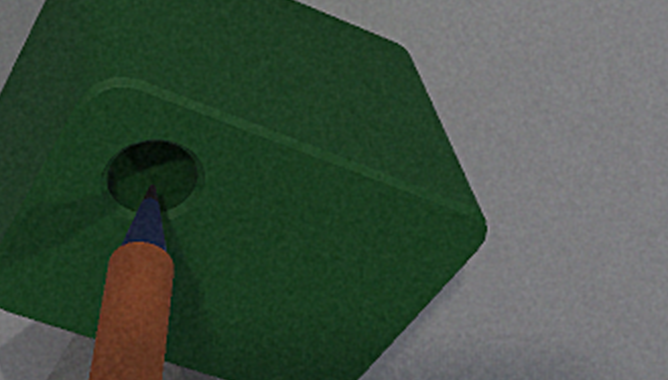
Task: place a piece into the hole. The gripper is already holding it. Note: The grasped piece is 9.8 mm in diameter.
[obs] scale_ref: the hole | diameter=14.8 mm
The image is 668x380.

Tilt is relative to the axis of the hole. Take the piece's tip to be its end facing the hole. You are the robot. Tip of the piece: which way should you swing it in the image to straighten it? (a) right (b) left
b
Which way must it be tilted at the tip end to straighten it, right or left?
left
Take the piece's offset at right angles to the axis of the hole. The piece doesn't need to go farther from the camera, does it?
No, it doesn't.
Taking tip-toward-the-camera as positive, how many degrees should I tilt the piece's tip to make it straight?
2 degrees
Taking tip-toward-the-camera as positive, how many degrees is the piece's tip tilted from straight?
-2 degrees
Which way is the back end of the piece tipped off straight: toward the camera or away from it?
The back end is tipped toward the camera.
